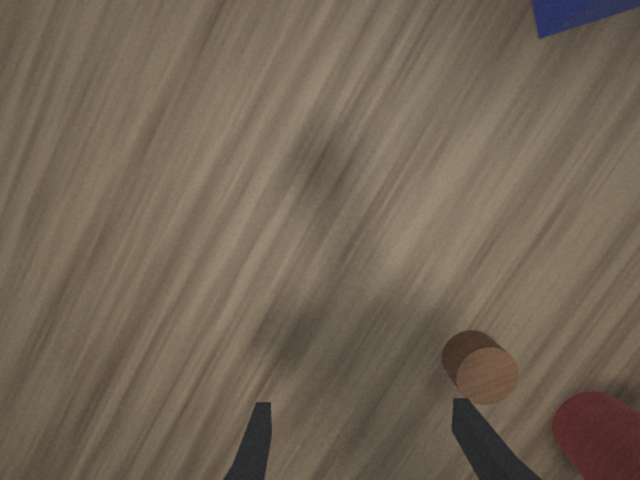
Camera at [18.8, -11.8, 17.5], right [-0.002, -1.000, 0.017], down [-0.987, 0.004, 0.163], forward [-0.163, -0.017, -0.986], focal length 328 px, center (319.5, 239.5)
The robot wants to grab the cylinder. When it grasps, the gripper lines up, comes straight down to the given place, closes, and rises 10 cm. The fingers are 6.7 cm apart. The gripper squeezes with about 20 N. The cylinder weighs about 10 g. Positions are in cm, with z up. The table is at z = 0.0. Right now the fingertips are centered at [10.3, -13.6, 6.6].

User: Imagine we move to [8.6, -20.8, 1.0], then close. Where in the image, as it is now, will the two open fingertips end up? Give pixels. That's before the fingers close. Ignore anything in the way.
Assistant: [416, 373] and [537, 370]

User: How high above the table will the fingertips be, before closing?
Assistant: 1.0 cm

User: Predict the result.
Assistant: It's held firmly, and lifts cleanly.

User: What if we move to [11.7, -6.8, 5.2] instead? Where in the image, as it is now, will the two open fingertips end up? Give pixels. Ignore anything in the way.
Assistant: [105, 363] and [272, 360]

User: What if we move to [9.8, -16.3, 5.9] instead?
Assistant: [343, 415] and [511, 411]
